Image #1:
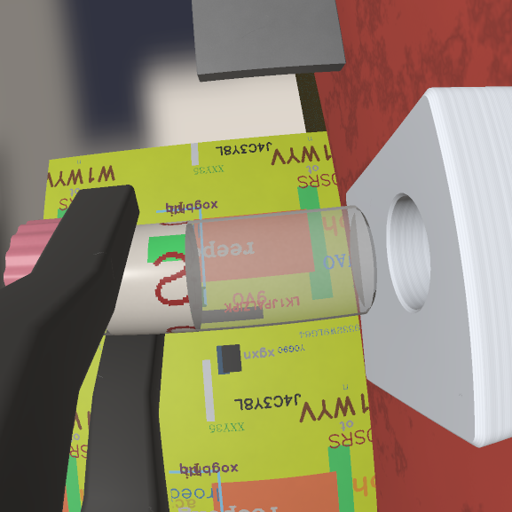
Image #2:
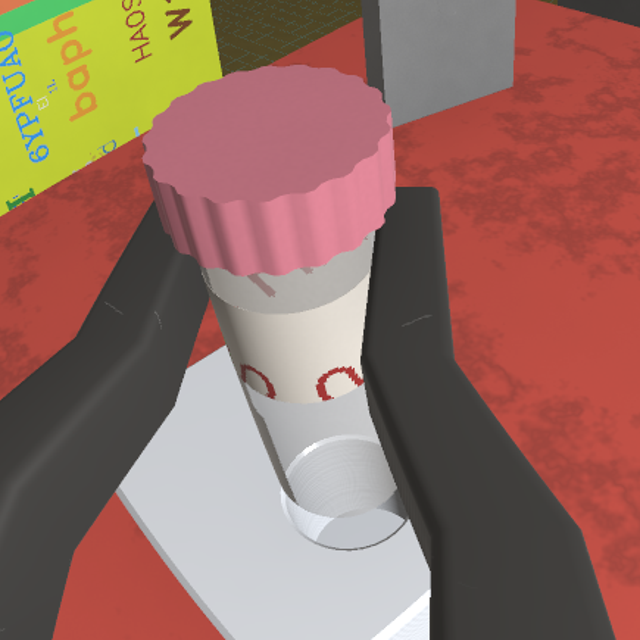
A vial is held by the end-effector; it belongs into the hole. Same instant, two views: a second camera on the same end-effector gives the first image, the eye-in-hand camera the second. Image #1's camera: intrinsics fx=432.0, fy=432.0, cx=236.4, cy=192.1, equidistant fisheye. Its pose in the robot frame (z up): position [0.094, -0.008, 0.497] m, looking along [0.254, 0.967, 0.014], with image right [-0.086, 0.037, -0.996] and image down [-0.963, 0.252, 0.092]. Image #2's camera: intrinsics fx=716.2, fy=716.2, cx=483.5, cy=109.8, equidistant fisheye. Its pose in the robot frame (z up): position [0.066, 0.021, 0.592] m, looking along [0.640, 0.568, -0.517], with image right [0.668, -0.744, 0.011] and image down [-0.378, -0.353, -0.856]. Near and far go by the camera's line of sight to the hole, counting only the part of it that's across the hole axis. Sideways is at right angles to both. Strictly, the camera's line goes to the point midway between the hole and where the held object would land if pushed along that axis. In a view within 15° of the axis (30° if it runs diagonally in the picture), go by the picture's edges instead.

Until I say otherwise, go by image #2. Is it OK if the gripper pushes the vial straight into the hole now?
Yes. It's lined up and straight, so push it straight in.
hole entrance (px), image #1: x=405, y=253
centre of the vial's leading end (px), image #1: x=362, y=259
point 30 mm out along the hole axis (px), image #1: x=276, y=268
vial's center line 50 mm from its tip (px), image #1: x=138, y=279
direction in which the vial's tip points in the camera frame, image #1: [1.00, -0.09, -0.01]
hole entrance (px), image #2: x=348, y=489
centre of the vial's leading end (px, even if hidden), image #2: x=341, y=464
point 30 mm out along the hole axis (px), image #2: x=325, y=406
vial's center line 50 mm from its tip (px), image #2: x=295, y=280
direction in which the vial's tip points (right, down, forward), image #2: [-0.01, 0.86, 0.52]
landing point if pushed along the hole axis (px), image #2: x=348, y=490
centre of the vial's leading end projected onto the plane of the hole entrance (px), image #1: x=405, y=253
